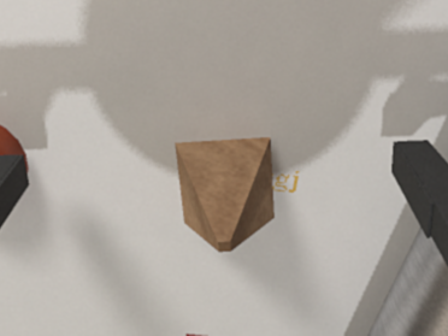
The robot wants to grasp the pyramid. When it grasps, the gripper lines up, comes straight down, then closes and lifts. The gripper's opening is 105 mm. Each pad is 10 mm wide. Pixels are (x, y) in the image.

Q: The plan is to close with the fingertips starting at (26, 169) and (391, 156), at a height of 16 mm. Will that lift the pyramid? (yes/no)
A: no
